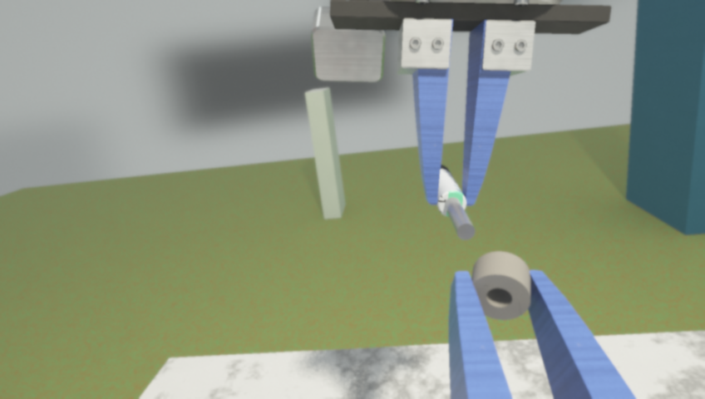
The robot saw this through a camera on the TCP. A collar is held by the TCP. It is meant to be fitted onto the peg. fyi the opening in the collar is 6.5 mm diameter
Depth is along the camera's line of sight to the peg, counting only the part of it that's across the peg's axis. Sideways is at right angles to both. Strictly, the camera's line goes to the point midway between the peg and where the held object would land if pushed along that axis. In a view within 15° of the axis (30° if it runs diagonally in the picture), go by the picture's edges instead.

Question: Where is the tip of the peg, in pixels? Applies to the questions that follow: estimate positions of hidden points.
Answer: x=465, y=231
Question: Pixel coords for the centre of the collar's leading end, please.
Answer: x=500, y=273
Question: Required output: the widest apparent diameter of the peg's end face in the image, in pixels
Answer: 18
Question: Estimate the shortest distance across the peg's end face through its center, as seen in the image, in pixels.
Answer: 16
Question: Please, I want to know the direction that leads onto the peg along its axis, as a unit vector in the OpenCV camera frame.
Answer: [0.04, -0.34, 0.94]
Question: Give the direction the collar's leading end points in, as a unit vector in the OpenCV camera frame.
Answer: [0.32, -0.48, 0.81]
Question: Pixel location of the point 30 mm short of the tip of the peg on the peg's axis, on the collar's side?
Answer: x=488, y=276
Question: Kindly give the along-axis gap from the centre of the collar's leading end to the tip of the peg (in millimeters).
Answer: 27.0
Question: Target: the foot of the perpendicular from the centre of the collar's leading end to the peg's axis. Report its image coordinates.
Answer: x=485, y=270
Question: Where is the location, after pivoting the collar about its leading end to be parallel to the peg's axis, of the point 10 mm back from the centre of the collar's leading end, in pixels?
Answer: x=511, y=292
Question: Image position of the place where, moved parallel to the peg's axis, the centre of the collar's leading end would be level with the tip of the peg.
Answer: x=478, y=233
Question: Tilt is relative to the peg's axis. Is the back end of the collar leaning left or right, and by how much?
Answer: Left, 20°
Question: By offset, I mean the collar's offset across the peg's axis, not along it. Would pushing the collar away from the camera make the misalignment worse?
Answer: Yes
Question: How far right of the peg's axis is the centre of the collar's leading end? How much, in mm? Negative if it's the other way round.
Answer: 3.5
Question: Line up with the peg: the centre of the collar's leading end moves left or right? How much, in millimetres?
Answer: 3.5 mm left
